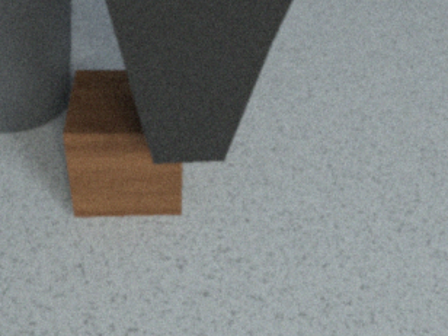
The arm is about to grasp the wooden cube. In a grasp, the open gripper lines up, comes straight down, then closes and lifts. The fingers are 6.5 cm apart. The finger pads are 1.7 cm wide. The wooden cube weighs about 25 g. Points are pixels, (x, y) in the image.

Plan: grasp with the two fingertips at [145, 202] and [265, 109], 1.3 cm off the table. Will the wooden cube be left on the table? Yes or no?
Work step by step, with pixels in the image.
Way in: a finger hits the wooden cube at [114, 133].
Answer: Yes
